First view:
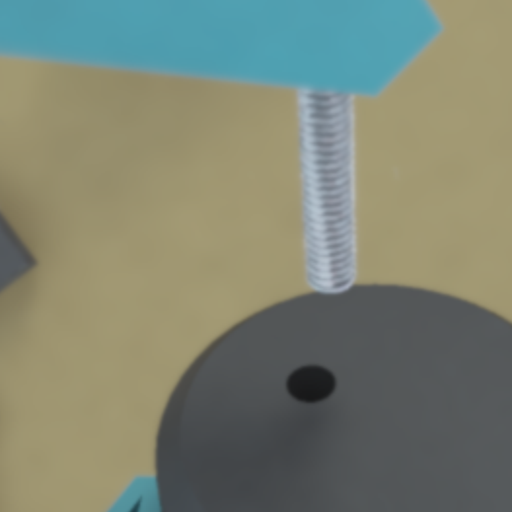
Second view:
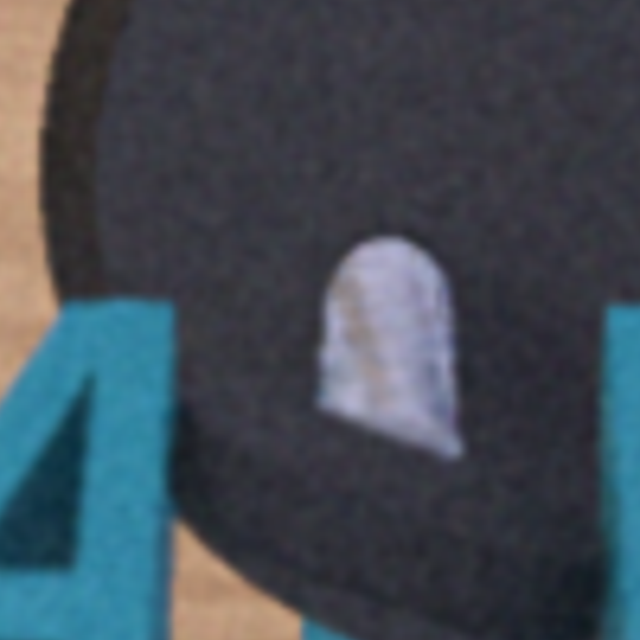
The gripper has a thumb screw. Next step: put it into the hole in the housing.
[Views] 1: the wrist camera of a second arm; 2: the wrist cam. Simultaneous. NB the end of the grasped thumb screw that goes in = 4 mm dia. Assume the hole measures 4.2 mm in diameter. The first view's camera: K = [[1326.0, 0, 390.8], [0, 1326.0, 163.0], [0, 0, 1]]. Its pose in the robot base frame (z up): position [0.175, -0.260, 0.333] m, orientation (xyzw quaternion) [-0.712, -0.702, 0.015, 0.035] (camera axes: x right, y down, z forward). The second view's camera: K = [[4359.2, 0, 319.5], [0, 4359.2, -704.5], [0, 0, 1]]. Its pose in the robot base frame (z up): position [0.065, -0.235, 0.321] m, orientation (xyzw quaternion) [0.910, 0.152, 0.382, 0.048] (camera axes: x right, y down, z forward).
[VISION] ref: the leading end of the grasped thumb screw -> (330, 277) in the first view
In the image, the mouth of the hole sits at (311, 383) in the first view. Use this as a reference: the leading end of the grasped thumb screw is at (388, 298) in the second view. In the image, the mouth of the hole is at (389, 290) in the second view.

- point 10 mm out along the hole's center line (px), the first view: (307, 298)
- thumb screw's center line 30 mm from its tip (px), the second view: (386, 526)
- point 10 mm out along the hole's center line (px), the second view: (386, 347)
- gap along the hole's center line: 11.7 mm
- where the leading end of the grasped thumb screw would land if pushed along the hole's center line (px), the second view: (391, 235)
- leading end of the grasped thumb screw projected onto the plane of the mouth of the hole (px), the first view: (333, 378)
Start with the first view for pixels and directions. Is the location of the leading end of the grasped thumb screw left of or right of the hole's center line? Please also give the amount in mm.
right, 1.9 mm
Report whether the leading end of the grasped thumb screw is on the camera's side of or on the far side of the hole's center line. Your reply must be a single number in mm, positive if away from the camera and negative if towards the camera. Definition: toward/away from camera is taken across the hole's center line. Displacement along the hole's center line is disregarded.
0.5
